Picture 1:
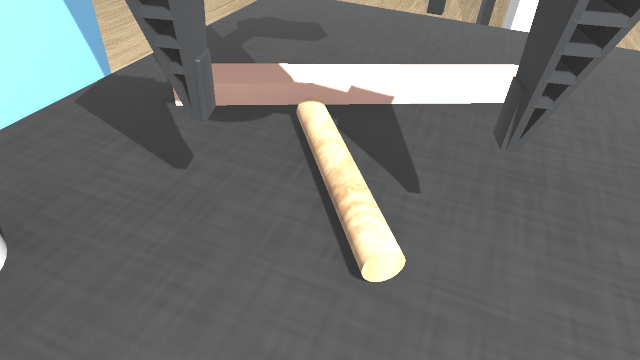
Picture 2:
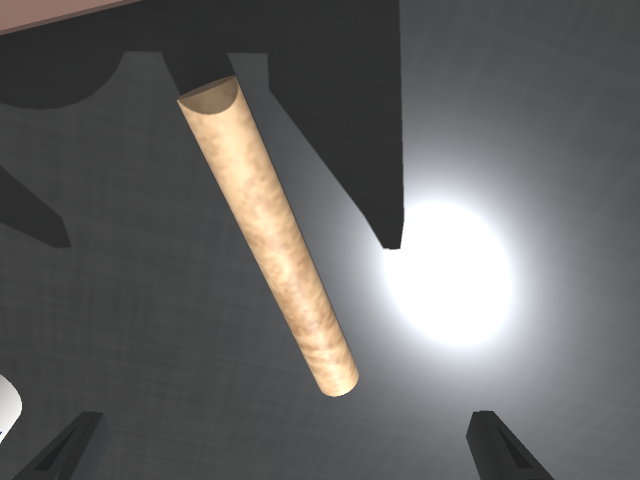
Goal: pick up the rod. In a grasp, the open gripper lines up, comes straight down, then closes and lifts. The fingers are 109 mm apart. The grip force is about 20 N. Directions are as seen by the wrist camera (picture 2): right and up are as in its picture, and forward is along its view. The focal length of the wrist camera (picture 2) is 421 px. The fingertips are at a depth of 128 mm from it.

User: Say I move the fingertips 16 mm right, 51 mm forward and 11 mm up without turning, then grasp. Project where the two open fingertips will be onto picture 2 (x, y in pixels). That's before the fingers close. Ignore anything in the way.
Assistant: (207, 345) and (464, 346)

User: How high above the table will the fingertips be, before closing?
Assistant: 4 mm

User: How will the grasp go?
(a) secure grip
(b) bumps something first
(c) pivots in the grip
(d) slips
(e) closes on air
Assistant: a

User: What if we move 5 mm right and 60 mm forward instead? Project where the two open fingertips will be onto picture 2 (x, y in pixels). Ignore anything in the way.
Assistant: (189, 364) and (433, 365)

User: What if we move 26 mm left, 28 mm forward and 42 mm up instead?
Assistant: (75, 275) and (370, 276)
